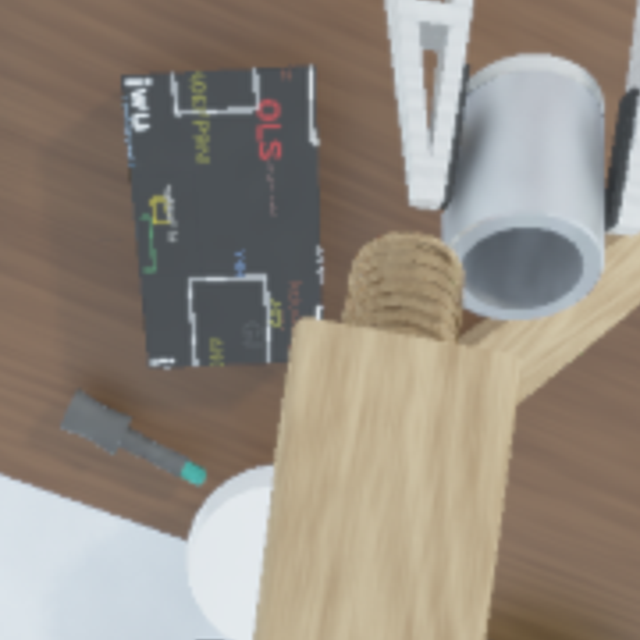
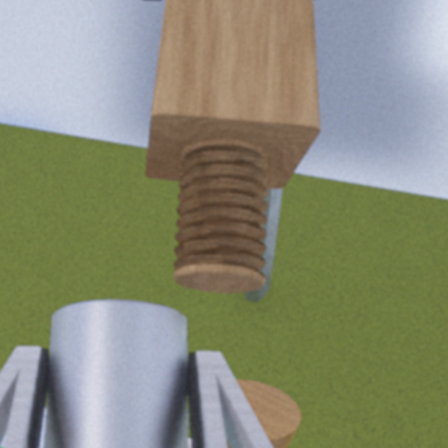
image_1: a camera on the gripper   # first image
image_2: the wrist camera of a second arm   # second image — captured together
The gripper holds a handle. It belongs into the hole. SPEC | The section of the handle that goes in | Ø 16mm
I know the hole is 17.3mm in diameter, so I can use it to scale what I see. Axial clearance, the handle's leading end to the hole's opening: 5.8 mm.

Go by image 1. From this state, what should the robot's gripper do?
Tilt the handle's tail end 2° to the right and 6° further from the camera, pivoting on its tip. Shift the handle 16 mm to the right and 6 mm further from the camera. Then guide it straight in.
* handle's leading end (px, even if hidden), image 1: [408, 274]
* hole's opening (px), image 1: [521, 270]
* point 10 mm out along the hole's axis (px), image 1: [519, 329]
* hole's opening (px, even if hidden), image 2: [119, 319]
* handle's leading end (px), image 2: [218, 283]
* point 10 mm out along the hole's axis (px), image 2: [121, 263]
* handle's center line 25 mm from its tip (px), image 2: [224, 147]
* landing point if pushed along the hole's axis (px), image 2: [219, 316]
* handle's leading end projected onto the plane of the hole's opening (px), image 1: [410, 239]
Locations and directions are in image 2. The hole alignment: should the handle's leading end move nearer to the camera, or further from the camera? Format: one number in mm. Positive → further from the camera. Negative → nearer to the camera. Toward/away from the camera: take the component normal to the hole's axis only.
+2
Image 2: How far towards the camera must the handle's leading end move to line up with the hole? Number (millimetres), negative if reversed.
-2
